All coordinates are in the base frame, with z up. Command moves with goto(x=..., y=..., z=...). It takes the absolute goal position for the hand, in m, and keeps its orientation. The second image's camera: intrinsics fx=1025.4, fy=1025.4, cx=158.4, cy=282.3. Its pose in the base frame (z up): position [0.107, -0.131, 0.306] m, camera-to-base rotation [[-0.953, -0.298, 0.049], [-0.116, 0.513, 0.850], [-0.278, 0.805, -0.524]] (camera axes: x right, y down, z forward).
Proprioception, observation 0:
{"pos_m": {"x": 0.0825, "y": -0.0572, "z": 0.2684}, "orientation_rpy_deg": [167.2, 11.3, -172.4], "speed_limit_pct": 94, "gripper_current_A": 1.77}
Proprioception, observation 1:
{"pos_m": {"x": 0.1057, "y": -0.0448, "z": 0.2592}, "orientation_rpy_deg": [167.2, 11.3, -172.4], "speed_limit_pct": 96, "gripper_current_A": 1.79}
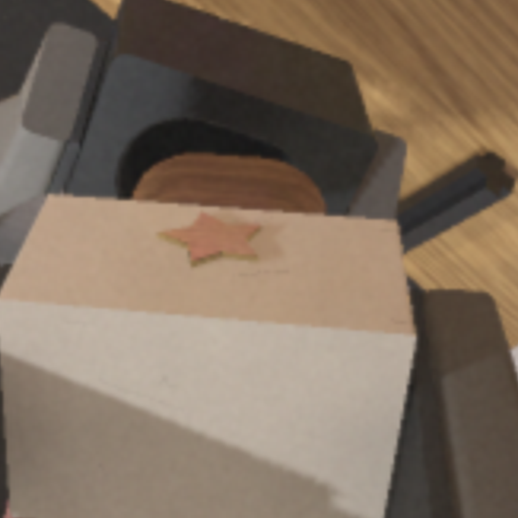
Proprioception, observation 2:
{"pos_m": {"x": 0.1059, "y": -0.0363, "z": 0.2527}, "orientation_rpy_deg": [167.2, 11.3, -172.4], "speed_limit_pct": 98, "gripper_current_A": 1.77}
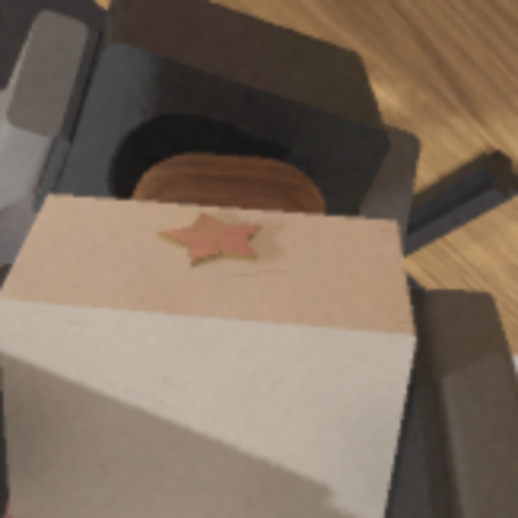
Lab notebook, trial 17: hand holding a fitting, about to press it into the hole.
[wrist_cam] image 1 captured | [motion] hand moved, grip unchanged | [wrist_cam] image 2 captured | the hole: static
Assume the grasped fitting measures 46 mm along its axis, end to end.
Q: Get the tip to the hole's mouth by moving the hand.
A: goto(x=0.1090, y=-0.0345, z=0.2484)

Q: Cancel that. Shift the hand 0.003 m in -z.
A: goto(x=0.1059, y=-0.0363, z=0.2497)
